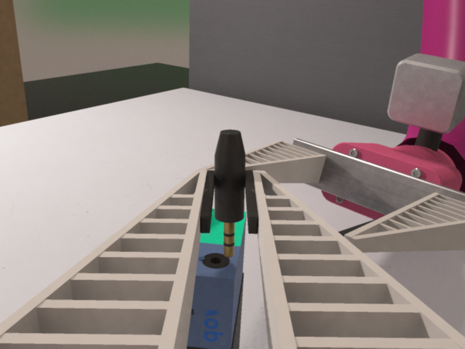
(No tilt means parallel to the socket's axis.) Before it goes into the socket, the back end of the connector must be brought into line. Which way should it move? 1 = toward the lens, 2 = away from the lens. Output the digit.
1
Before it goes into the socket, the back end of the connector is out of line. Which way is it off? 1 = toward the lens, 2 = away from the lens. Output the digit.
2
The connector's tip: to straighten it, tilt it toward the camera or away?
Away, by 3°.
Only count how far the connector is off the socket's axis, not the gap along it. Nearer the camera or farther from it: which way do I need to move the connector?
Farther from it.
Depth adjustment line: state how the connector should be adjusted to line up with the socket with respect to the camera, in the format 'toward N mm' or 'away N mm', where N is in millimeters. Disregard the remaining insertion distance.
away 1 mm
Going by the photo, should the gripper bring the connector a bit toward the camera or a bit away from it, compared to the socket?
A bit away from the camera, 1 mm.
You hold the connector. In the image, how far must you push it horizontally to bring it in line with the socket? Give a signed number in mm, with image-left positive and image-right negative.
+4 mm
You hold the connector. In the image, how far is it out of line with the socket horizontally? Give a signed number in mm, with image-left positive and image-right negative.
-4 mm
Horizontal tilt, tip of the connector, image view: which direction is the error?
Right
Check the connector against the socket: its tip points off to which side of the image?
Right
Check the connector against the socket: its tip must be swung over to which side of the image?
Left
